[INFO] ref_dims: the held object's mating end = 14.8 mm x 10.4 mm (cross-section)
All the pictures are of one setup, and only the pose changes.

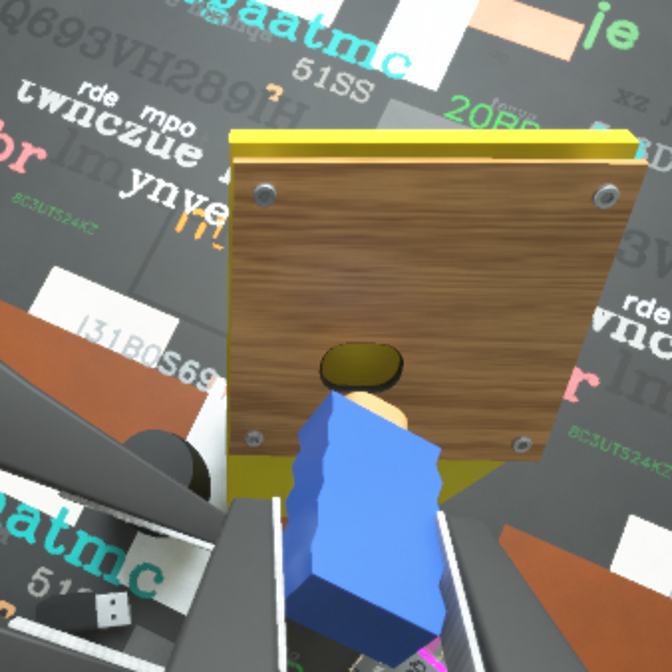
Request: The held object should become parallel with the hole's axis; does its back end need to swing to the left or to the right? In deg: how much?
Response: Right, 9°
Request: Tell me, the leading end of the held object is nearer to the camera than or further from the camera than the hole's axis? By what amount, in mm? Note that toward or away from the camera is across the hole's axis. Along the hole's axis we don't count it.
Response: Further, 5.4 mm

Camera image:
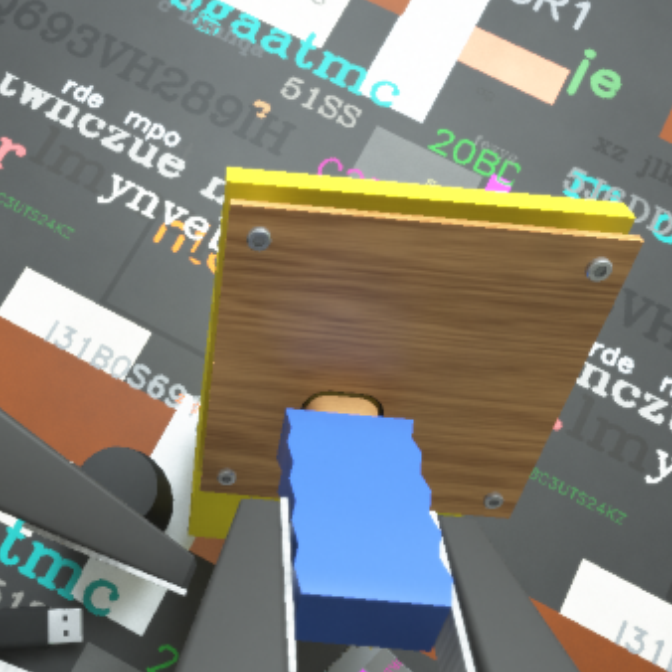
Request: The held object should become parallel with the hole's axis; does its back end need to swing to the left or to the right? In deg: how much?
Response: 0°
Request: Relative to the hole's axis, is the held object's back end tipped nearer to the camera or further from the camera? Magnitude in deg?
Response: 0°
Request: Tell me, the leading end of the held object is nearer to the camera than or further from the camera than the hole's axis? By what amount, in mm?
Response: Nearer, 0.4 mm

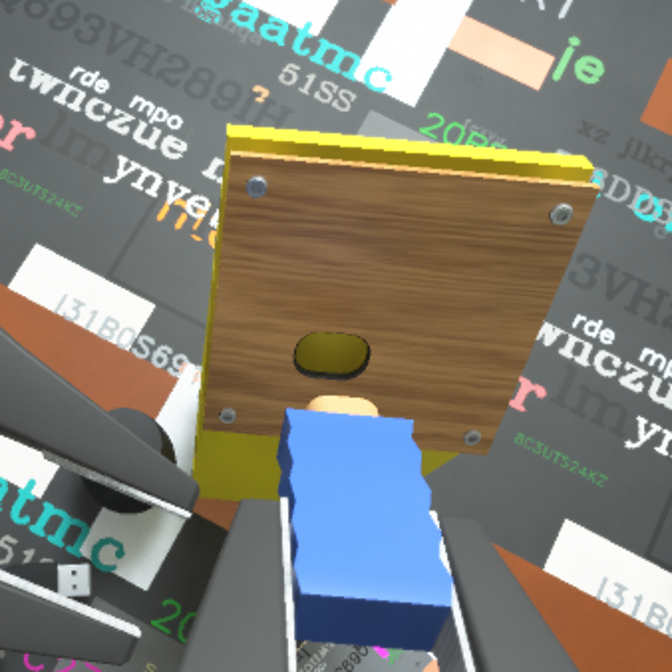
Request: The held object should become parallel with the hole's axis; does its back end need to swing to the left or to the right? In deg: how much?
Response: 0°
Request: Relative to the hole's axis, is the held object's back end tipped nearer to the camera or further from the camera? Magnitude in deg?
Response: 0°
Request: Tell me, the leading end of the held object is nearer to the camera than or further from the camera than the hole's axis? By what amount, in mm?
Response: 0.0 mm

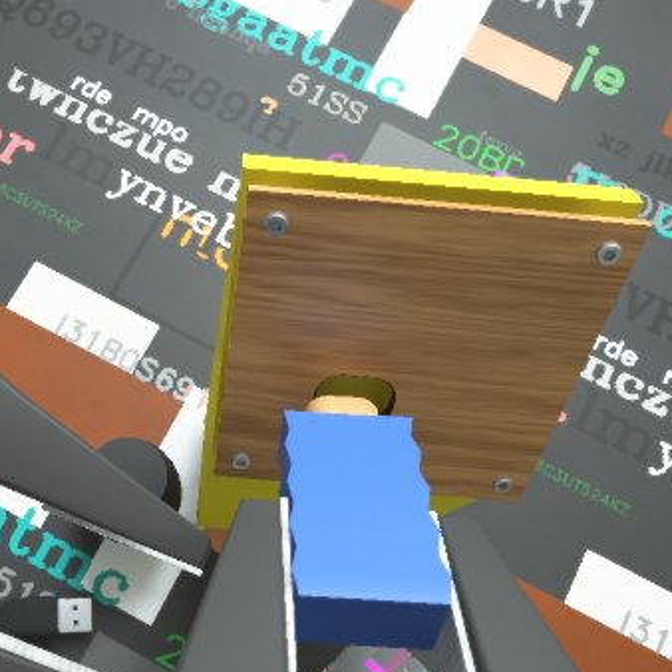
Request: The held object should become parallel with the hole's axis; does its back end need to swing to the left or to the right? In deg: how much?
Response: 0°
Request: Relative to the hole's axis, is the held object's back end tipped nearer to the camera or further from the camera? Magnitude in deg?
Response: 0°

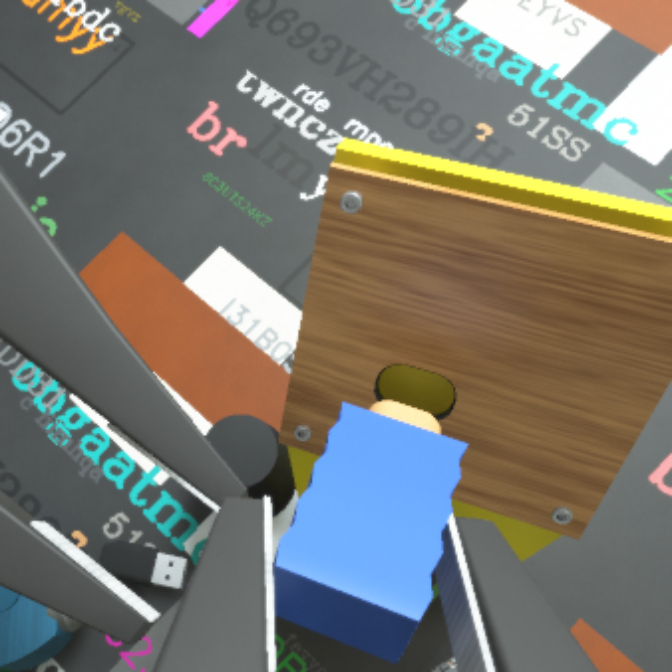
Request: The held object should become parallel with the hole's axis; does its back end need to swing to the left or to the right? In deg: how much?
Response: Left, 1°
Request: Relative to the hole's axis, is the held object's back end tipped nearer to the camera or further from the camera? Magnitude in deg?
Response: Further, 1°
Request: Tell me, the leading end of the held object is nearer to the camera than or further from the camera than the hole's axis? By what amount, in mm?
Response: Further, 0.1 mm

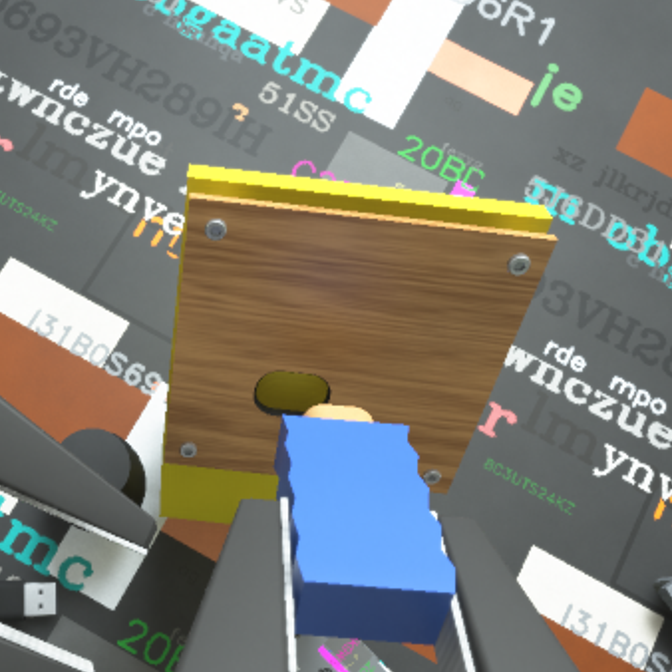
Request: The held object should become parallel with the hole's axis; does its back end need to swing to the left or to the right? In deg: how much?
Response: Left, 2°
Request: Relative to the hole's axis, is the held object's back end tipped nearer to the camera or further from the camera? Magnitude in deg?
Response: Nearer, 5°
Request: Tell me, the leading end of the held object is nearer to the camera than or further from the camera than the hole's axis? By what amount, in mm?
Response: Nearer, 2.2 mm
